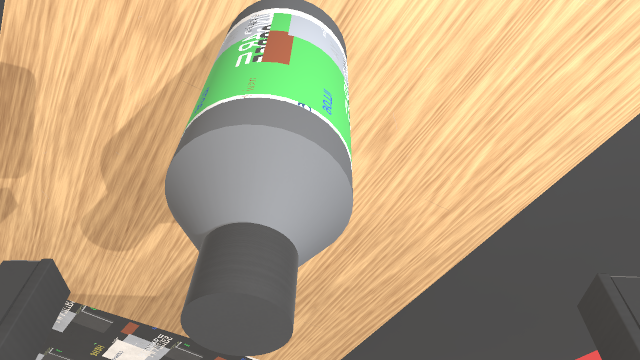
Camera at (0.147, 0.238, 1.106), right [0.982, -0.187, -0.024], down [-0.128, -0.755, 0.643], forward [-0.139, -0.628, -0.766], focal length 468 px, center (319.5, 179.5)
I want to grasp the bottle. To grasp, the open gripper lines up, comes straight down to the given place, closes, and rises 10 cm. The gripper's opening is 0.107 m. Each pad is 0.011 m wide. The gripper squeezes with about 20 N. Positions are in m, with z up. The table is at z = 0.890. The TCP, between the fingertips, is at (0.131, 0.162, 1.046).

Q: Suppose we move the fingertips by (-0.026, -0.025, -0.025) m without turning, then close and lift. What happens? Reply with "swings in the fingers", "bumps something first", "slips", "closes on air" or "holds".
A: holds
